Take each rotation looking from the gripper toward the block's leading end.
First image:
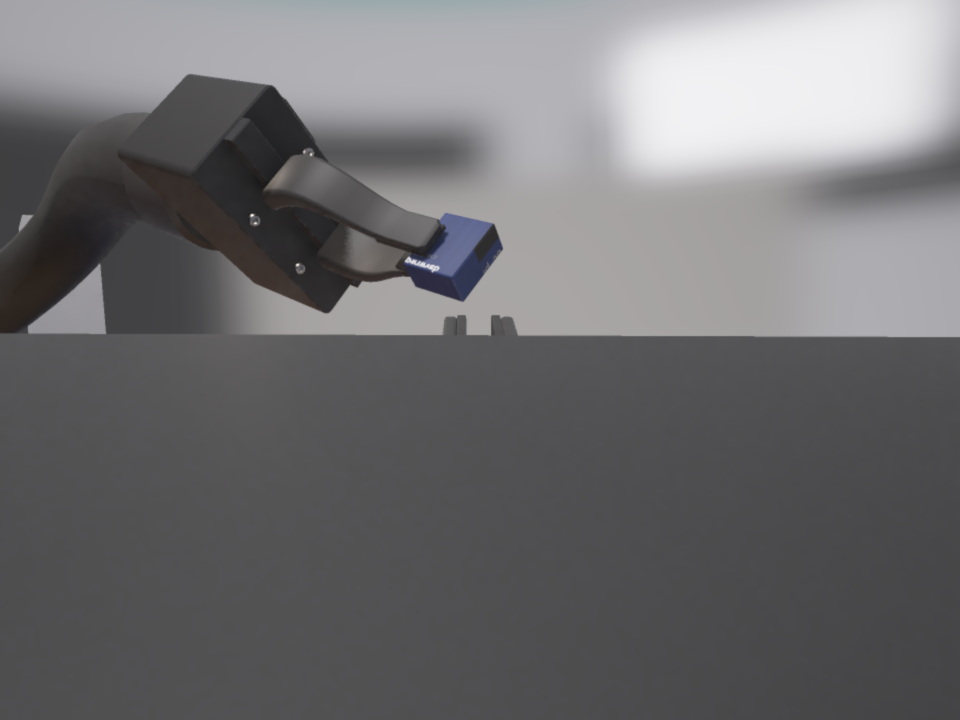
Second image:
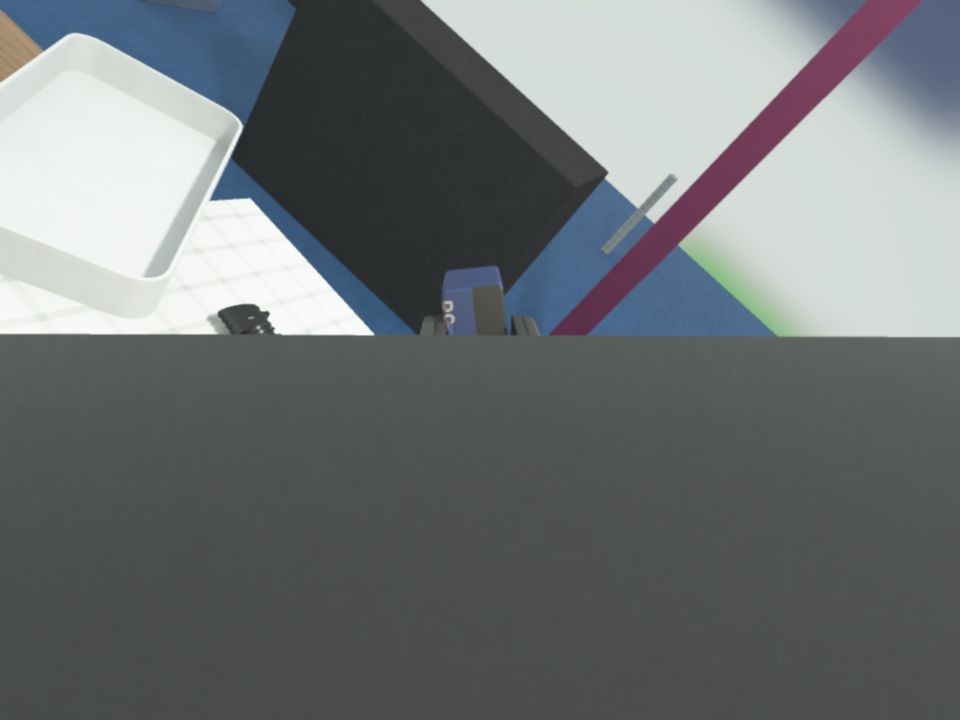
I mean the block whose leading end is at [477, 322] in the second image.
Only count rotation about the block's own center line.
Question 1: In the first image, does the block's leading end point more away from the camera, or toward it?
toward
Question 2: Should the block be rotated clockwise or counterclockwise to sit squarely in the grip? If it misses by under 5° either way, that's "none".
clockwise
